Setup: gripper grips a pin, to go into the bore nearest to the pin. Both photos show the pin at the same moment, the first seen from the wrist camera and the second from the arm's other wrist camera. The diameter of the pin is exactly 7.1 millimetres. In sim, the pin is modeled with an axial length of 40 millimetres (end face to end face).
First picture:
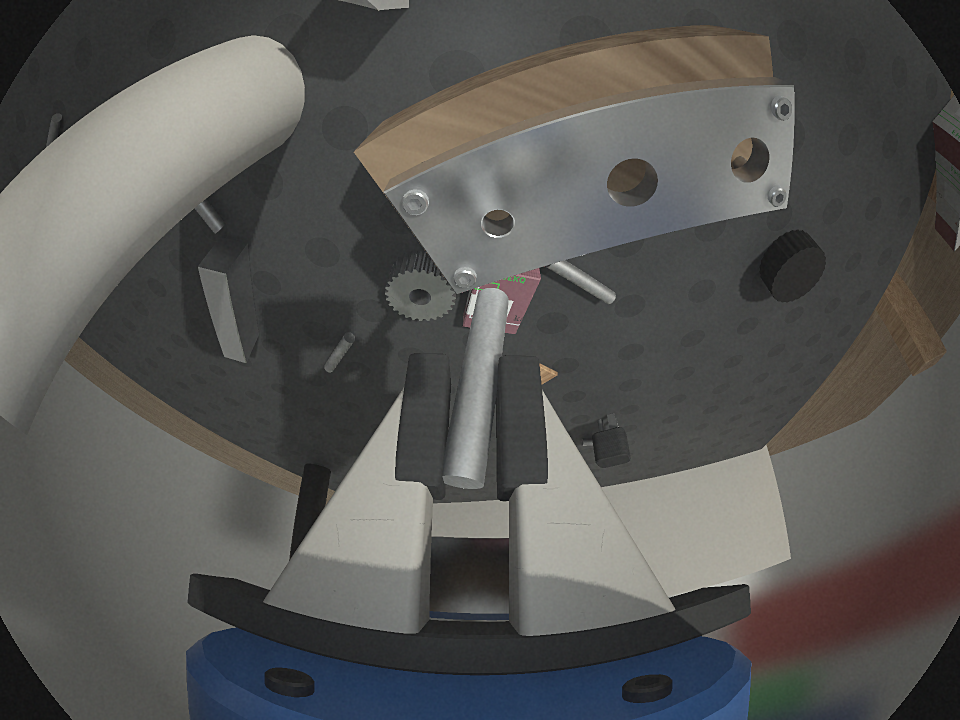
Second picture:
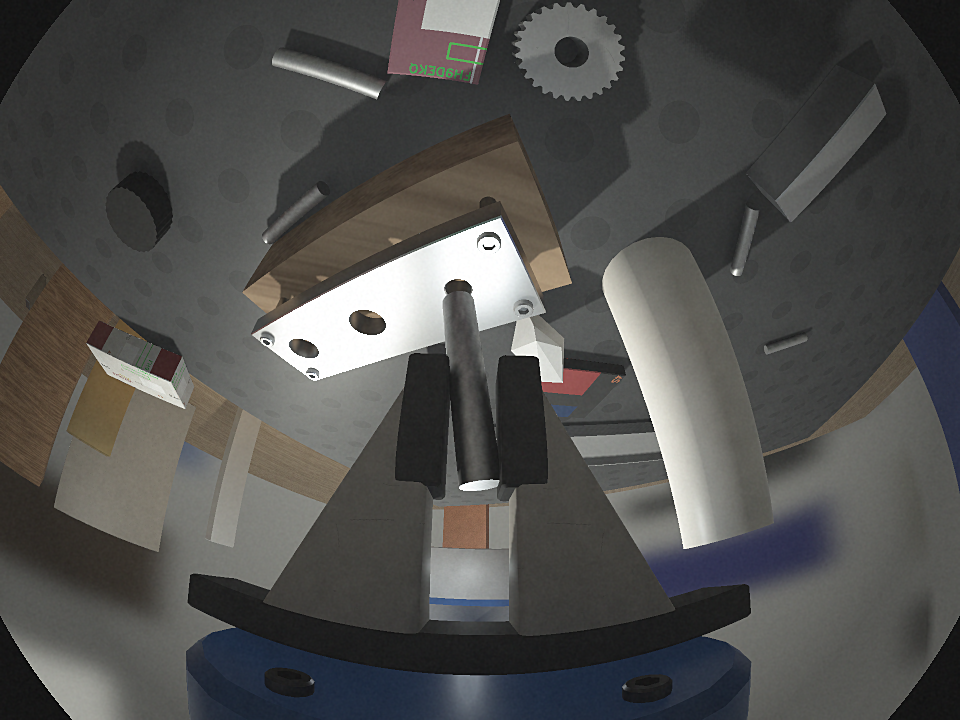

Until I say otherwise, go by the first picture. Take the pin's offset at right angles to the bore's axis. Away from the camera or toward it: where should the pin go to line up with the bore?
Toward it
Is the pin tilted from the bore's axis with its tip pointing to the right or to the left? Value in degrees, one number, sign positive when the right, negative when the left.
8
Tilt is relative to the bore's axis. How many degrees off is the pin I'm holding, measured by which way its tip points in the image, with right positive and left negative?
8°
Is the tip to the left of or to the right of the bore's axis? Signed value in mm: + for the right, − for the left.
-1.9
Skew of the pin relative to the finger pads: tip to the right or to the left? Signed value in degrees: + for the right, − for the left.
8
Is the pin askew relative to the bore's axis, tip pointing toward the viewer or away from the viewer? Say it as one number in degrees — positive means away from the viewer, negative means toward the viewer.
1
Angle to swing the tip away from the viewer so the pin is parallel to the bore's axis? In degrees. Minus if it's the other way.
-1
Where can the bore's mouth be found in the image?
[498, 223]
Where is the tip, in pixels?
[492, 299]
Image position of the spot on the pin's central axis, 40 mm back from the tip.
[461, 480]
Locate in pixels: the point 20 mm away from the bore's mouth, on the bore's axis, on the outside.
[501, 278]
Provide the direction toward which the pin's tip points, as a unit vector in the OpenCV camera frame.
[0.14, -0.80, 0.58]
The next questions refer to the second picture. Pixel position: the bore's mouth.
[458, 289]
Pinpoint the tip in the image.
[458, 302]
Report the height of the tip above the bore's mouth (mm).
15.2 mm
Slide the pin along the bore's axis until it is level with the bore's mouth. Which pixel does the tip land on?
[461, 260]
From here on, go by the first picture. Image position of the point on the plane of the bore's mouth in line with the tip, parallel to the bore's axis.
[491, 258]
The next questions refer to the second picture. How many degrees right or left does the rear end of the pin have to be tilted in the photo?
8° left.
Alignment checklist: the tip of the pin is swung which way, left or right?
left
